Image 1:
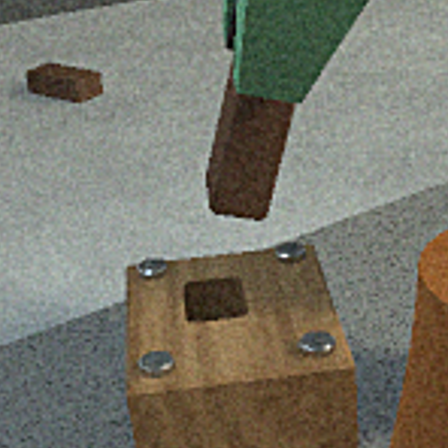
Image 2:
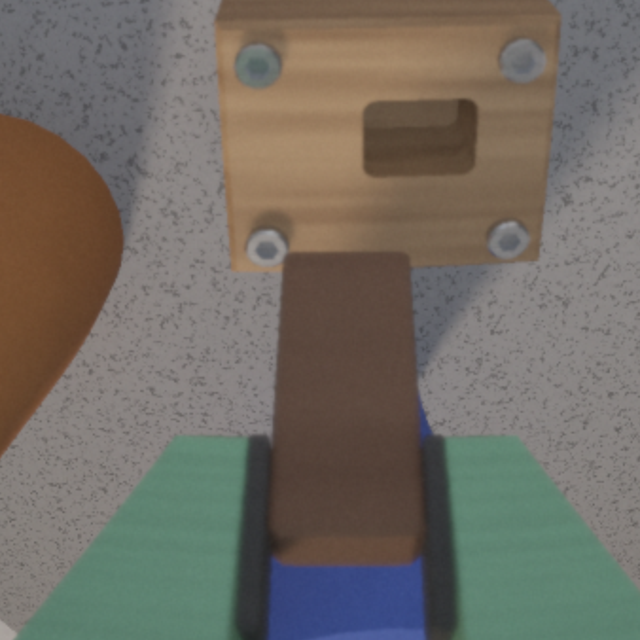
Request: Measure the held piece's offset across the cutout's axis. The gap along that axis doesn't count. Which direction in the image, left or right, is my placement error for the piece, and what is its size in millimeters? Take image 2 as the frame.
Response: Left, 11.3 mm
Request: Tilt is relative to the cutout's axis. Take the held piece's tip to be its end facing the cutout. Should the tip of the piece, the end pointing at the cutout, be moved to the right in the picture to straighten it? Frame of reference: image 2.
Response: No
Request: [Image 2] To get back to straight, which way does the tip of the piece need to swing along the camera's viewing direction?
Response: Away from the camera
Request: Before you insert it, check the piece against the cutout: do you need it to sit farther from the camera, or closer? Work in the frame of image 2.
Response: Closer
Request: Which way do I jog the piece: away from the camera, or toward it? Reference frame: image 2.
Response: toward
